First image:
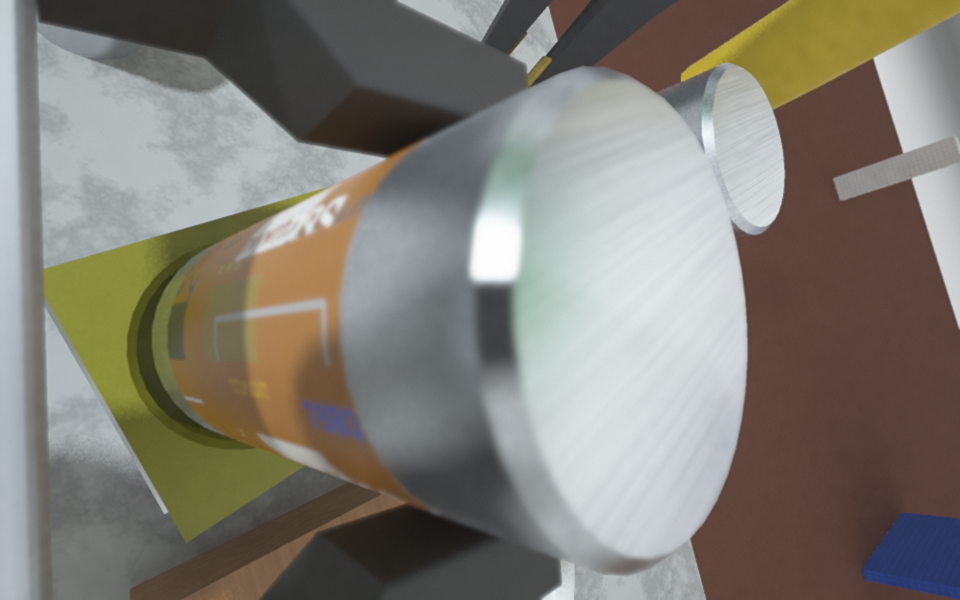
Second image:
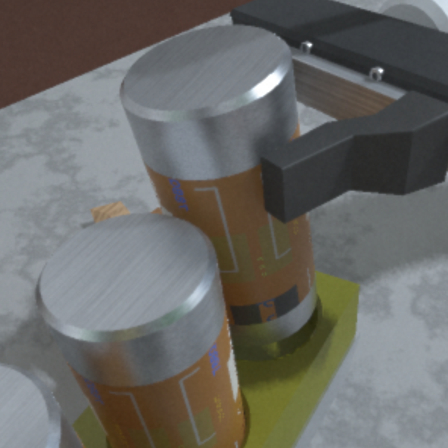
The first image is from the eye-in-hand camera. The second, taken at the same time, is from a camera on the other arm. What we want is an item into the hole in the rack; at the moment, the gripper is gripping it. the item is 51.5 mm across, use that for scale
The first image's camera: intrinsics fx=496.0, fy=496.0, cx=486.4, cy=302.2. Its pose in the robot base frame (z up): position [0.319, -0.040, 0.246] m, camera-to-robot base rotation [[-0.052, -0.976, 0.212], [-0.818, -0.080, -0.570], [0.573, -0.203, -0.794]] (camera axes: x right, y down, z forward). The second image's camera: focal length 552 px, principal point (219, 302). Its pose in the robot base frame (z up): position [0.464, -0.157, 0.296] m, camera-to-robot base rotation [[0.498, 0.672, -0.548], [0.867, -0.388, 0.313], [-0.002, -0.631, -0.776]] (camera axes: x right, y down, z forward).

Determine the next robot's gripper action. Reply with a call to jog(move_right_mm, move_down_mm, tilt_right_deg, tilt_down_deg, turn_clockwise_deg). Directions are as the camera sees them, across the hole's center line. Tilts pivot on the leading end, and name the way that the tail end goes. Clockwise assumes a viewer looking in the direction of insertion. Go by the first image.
jog(-0.7, 1.6, -5, 0, 0)
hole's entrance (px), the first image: (255, 342)
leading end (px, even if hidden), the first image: (268, 335)
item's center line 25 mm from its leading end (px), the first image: (311, 333)
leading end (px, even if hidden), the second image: (257, 300)
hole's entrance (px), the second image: (258, 311)
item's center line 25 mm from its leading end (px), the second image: (248, 260)
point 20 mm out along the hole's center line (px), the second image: (255, 279)
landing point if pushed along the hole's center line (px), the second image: (259, 314)
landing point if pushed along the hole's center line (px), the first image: (258, 336)
